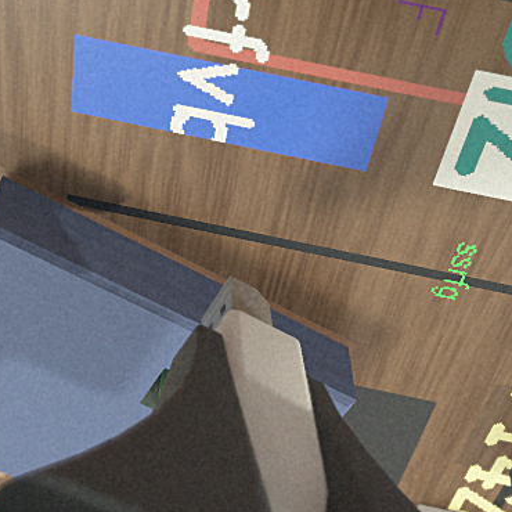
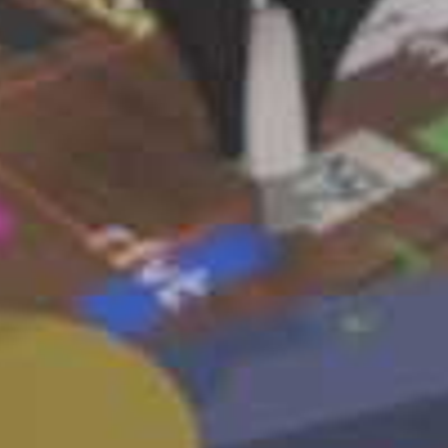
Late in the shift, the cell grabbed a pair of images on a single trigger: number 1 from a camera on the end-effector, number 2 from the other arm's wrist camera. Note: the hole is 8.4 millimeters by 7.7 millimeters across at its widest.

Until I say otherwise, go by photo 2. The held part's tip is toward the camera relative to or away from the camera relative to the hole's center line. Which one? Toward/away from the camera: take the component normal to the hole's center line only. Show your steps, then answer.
Photo 2: leading end at (277, 229), hole at (353, 321)
Photo 1: leading end at (237, 307), hole at (172, 395)
Let g be the gap along the axis, d the offset away from photo 2's camera, and s the offset to the right in photo 2
s ≈ -13.6 mm
In photo 2 it looks 18.3 mm out along the axis: 0.91 g + 0.42 d + 0.01 s = 18.3
In photo 1 it looks -12.3 mm out along the axis: 0.69 g - 0.49 d + 0.53 s = -12.3
Solving: g = 9.4 mm, d = 23.6 mm
Answer: away

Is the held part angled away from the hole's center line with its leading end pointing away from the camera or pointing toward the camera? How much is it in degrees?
toward, 6°

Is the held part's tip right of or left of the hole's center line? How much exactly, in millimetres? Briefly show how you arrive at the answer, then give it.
Leading end at (277, 229), hole at (353, 321)
Gap along the axis ≈ 9.4 mm
Pushed straight in, it lands at (279, 274)
Its miss has a component of 71.5 px left
Scale that way ≈ 5.26 px/mm
Offset = 71.5 / 5.26 = 13.6 mm
Answer: left, 13.6 mm
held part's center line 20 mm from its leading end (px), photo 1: (245, 400)
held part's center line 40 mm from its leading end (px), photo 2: (256, 27)
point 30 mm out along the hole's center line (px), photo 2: (347, 166)
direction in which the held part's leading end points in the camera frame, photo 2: [0.11, 0.97, 0.21]
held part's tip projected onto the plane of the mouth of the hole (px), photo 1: (238, 267)
